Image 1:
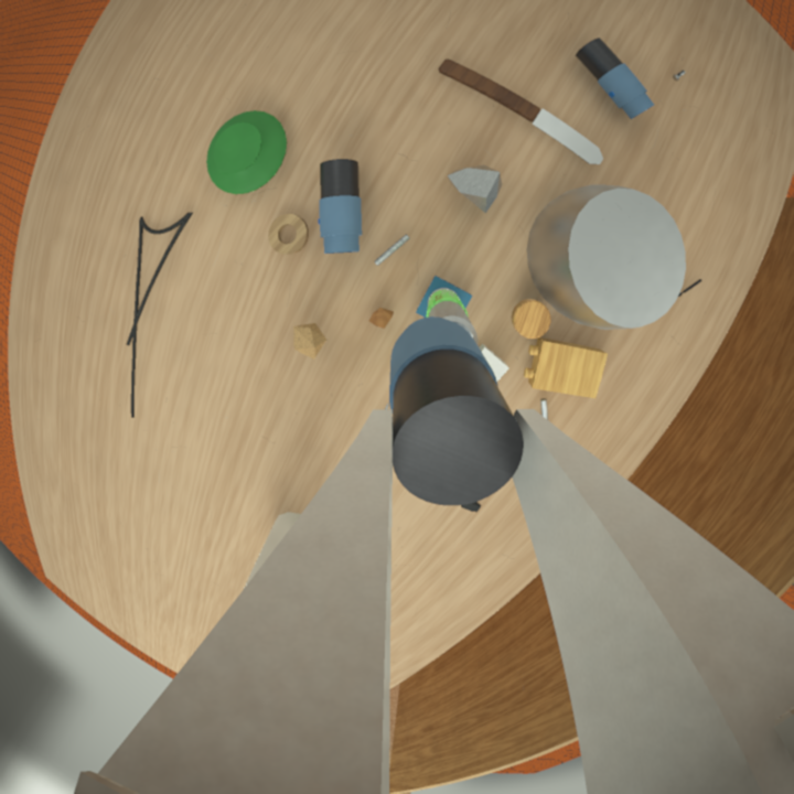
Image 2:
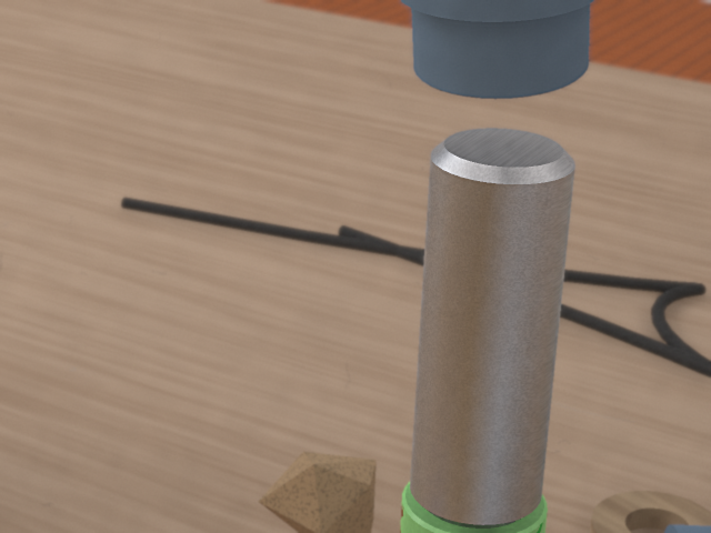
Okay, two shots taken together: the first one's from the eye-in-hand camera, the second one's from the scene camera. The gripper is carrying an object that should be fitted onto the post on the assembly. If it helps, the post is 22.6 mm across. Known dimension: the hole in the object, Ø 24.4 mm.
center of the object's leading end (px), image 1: [432, 350]
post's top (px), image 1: [452, 342]
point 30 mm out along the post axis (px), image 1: [455, 361]
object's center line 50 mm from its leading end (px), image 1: [447, 409]
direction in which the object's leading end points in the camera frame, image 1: [0.00, -0.44, 0.90]
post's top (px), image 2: [503, 146]
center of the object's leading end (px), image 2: [500, 65]
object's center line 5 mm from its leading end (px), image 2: [500, 35]
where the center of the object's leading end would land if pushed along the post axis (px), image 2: [495, 129]
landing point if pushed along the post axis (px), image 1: [432, 344]

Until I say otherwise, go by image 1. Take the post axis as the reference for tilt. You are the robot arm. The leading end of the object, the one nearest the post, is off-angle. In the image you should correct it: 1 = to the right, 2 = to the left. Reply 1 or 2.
1

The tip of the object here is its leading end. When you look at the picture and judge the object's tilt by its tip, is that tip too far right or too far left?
The tip is too far left.

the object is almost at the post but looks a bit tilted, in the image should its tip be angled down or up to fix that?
its tip should be angled down.

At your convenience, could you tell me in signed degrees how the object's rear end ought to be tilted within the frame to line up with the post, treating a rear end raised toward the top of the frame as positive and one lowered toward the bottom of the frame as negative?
+5°

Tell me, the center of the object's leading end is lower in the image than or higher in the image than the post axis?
lower

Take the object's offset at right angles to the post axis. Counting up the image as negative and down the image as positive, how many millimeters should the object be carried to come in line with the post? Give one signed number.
-0.8 mm

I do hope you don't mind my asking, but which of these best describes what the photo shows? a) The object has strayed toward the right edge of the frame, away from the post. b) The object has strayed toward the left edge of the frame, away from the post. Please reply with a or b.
b

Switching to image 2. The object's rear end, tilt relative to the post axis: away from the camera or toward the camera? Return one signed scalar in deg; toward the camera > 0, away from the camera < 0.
6

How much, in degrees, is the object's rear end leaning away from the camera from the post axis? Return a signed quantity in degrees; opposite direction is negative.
-6

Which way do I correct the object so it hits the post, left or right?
right
